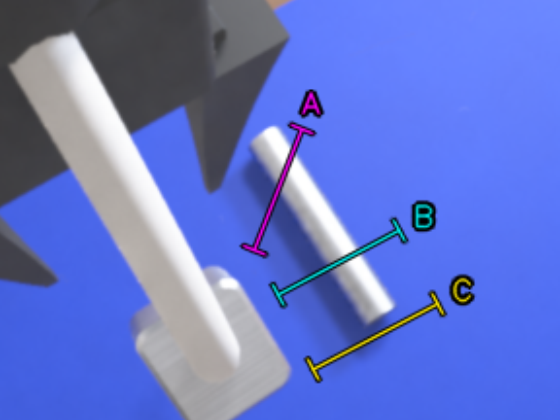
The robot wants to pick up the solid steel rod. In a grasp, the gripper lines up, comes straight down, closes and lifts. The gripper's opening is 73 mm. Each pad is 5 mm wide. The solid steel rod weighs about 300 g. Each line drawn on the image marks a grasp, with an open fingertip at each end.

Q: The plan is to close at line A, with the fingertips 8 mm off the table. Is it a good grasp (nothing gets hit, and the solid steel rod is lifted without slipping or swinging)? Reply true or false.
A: false
